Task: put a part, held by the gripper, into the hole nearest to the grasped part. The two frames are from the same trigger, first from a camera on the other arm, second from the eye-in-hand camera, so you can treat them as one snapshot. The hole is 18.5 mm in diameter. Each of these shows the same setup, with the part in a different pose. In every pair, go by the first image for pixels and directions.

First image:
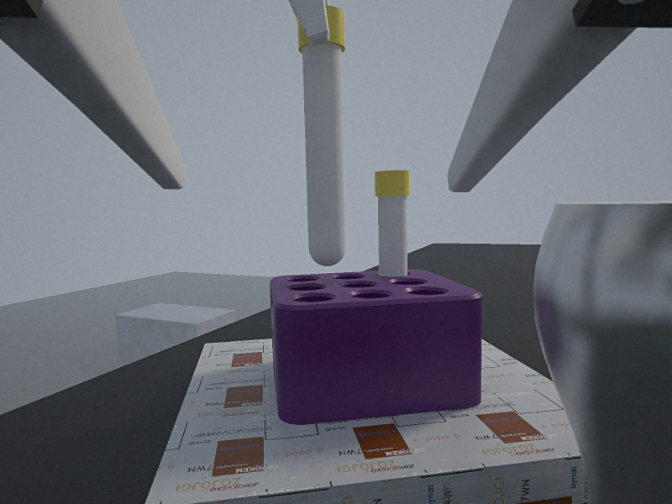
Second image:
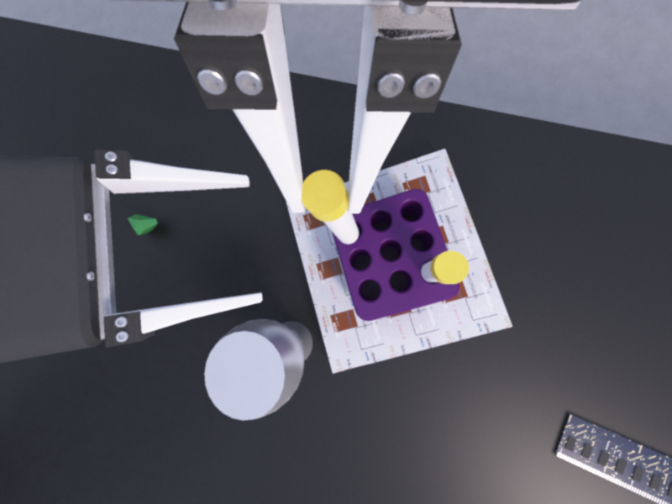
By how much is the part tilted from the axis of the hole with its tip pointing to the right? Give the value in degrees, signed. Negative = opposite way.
0

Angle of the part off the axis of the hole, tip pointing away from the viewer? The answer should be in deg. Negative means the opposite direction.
0

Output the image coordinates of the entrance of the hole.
(313, 297)

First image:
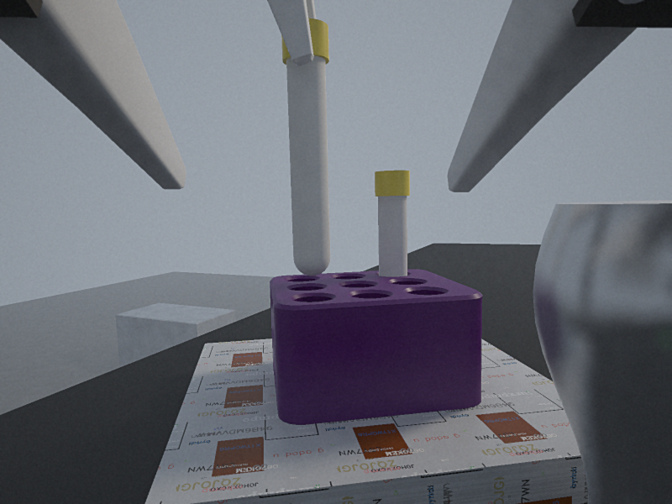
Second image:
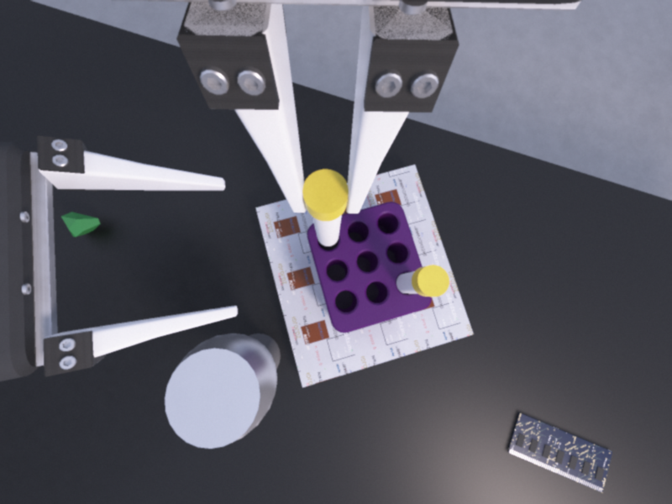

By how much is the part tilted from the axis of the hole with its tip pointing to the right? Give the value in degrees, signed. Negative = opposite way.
0

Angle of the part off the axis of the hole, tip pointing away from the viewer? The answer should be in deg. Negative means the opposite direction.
0

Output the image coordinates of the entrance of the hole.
(313, 297)

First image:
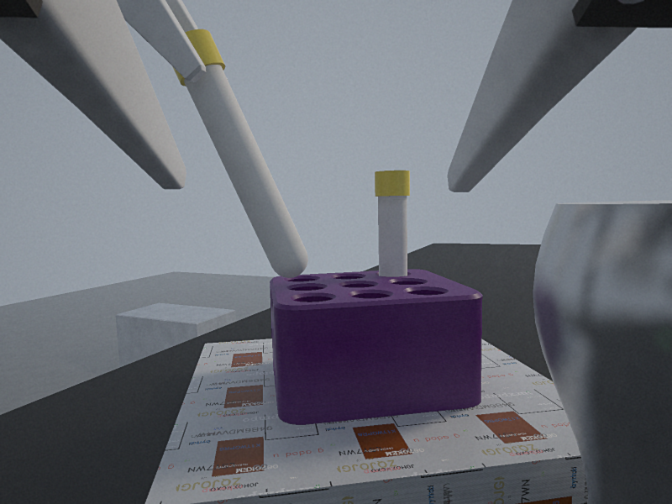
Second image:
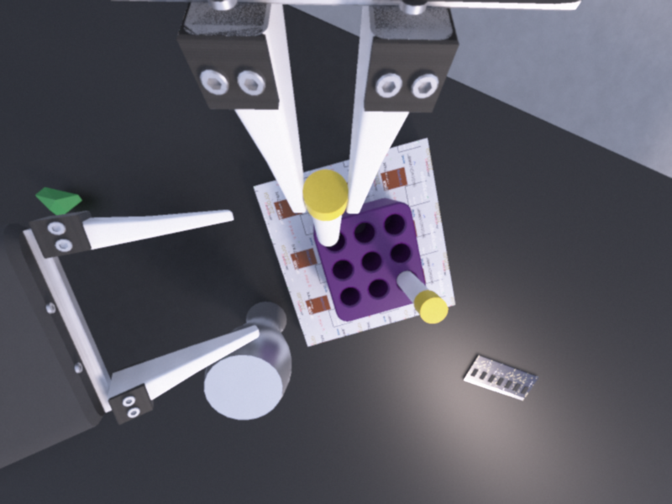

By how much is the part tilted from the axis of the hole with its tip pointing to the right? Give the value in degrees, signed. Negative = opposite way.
23

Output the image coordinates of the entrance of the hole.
(313, 297)

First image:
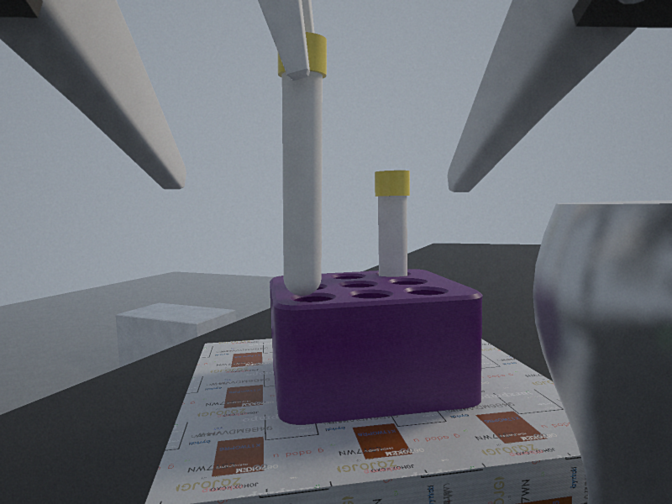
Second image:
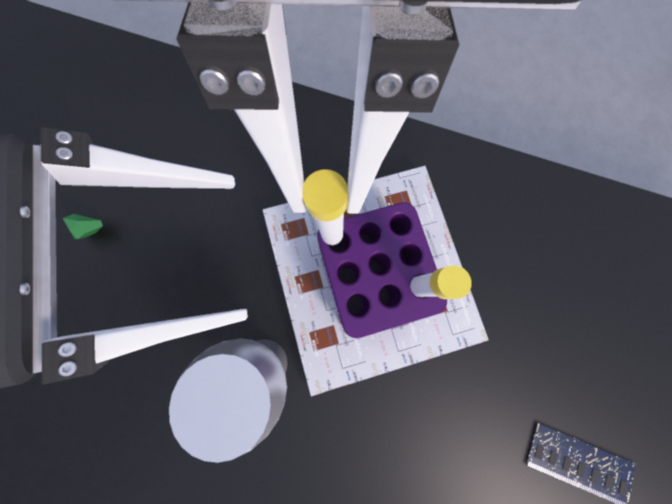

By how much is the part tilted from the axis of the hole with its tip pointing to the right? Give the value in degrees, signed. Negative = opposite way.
-2

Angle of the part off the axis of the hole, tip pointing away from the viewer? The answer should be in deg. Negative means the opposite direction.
2

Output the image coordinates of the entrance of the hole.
(313, 297)
